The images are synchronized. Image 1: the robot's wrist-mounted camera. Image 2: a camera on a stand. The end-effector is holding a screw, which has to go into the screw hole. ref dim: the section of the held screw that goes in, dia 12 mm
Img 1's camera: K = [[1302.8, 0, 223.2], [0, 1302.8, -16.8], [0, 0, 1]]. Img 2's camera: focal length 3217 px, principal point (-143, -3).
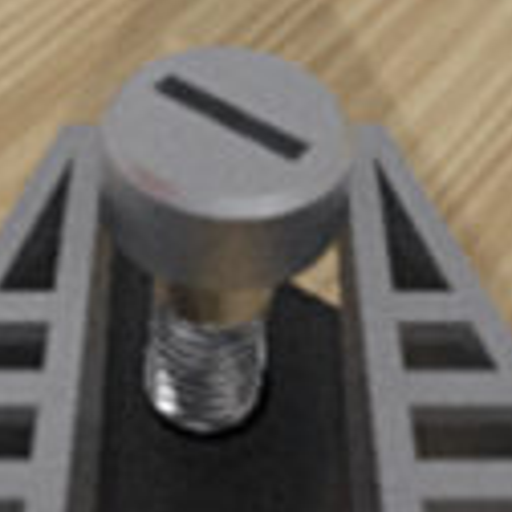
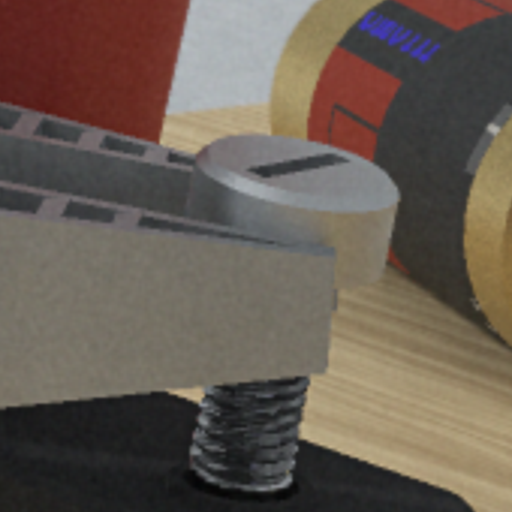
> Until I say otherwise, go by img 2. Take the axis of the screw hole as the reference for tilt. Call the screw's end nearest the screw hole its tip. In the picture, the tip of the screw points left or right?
left

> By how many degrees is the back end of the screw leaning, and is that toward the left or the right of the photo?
5°, toward the right.

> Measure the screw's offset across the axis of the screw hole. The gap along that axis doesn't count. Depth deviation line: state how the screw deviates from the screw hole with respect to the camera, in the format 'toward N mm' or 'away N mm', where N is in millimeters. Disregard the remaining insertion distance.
away 0.8 mm

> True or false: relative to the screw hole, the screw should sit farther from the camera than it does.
False

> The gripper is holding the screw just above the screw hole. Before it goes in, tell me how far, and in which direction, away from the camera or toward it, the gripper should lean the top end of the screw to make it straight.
4 degrees, away from the camera

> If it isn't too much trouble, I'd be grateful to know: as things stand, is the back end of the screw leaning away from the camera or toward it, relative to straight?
Toward
